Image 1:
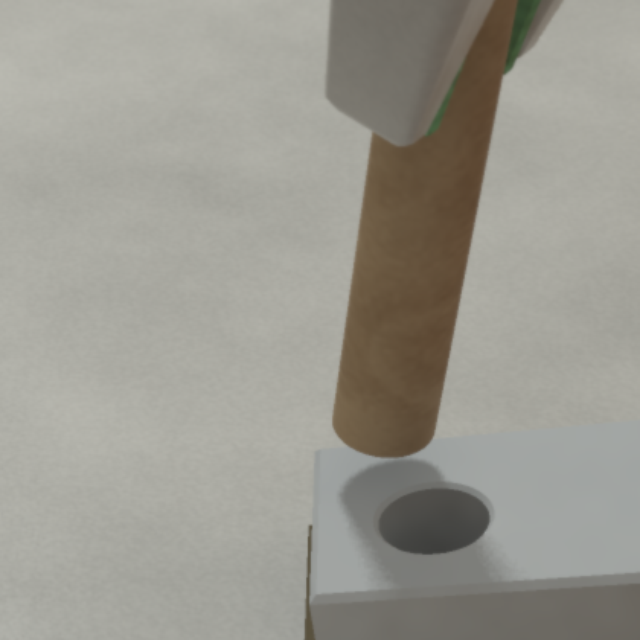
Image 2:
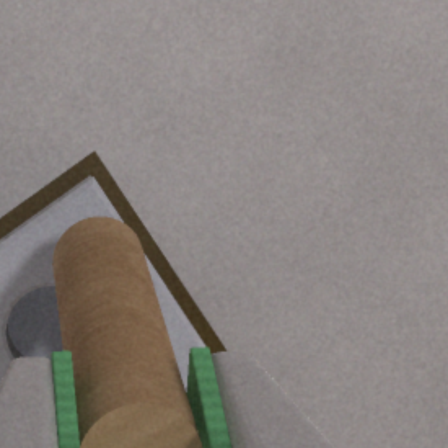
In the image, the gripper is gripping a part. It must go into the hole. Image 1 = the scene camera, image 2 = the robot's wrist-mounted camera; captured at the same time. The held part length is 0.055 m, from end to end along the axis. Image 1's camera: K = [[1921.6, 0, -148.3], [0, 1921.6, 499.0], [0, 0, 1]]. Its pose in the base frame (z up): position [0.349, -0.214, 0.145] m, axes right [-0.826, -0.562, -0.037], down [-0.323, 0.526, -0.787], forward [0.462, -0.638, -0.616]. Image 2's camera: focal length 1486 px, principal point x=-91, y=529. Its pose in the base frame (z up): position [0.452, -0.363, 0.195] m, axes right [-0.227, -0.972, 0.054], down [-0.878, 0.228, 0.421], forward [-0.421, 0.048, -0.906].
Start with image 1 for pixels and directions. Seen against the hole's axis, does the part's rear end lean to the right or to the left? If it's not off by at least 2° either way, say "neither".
Right
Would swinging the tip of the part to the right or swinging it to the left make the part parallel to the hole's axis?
Right
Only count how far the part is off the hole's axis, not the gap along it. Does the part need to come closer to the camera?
Yes.
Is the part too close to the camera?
No.
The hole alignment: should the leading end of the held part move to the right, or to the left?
Right
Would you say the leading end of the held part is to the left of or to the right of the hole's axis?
Left
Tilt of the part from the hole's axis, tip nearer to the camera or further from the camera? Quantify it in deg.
Further, 7°
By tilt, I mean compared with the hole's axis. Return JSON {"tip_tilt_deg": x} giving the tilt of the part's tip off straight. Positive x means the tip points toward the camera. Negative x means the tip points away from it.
{"tip_tilt_deg": -7}
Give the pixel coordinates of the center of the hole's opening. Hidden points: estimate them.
x=433, y=517
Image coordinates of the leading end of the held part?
x=383, y=423
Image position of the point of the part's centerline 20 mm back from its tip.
x=407, y=277
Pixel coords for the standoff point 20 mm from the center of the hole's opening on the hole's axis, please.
x=414, y=360
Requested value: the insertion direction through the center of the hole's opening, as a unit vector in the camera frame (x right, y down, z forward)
[0.26, 0.79, 0.56]
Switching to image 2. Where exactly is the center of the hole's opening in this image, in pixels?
x=51, y=332
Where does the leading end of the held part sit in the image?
x=97, y=260
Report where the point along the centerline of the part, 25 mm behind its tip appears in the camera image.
x=113, y=335
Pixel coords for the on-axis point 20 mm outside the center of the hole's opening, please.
x=53, y=352
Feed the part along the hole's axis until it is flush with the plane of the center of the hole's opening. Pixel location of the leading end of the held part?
x=95, y=257
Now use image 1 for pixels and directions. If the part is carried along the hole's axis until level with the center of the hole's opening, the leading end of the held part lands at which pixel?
x=388, y=466
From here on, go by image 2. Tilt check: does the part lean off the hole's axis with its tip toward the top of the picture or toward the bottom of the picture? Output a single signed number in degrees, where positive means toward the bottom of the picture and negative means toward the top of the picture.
-14
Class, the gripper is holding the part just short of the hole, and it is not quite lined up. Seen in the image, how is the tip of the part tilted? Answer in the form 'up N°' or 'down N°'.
up 14°
